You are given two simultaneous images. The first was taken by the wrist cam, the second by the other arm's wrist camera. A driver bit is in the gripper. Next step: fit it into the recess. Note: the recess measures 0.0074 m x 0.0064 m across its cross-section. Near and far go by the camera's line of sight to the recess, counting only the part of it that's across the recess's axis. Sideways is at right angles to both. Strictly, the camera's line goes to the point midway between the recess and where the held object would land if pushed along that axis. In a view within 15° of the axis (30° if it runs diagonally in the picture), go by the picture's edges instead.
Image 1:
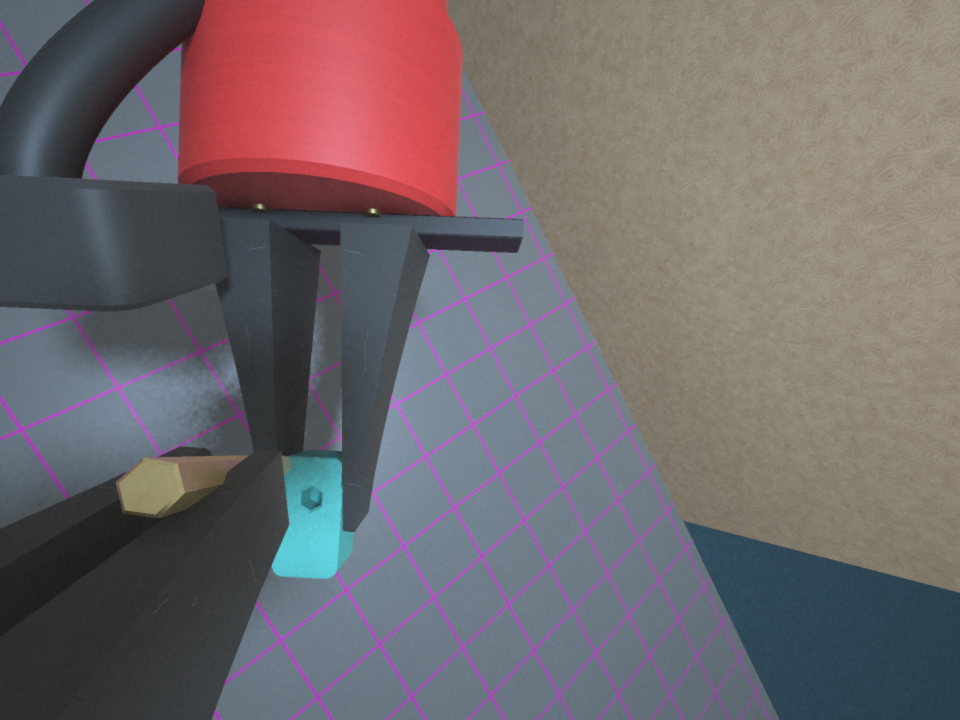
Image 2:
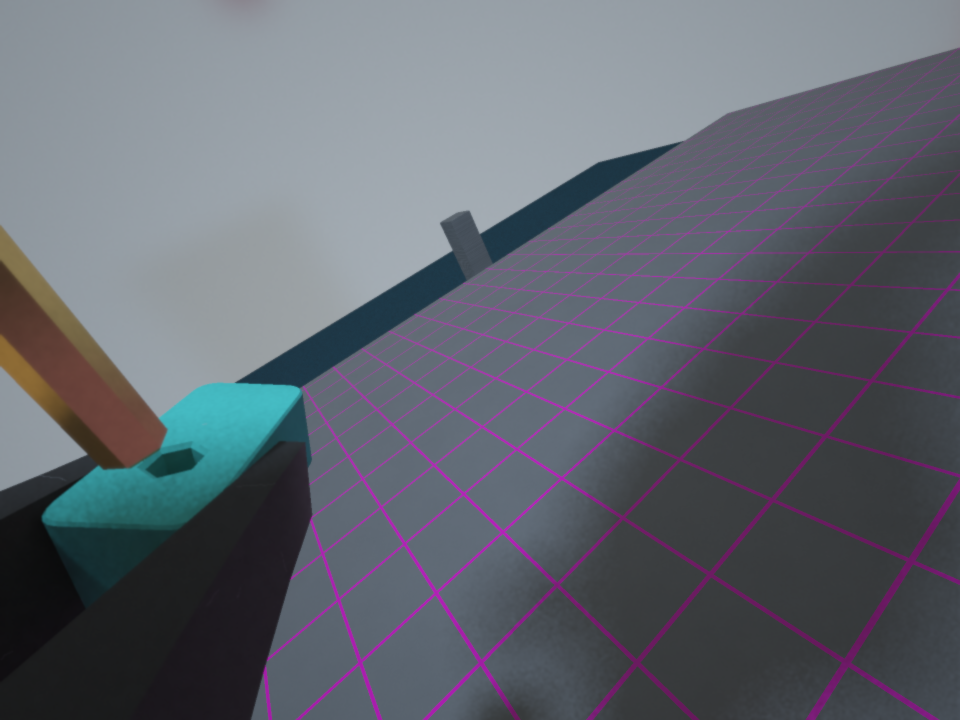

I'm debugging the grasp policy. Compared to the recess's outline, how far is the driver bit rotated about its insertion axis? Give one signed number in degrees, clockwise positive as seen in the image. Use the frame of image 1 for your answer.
-21°
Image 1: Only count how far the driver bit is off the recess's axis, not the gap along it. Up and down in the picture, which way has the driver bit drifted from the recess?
Up
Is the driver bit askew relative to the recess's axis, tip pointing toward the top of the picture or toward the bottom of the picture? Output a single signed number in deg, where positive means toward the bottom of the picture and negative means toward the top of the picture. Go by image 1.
0
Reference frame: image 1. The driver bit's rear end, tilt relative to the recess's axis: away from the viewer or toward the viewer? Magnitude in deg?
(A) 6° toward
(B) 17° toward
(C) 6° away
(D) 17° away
B
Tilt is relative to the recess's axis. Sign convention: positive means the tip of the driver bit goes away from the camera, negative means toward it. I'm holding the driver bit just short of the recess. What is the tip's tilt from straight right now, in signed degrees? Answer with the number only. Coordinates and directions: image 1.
17
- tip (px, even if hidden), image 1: [279, 465]
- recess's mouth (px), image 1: [310, 499]
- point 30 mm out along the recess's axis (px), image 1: [261, 529]
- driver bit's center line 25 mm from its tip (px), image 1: [261, 468]
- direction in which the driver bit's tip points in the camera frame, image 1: [-0.26, 0.20, 0.94]
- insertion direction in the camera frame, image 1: [0.01, 0.07, 1.00]
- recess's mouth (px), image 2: [174, 458]
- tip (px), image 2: [139, 451]
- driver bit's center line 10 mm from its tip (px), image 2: [75, 381]
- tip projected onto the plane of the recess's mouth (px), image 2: [162, 519]
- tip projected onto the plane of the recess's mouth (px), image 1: [294, 460]
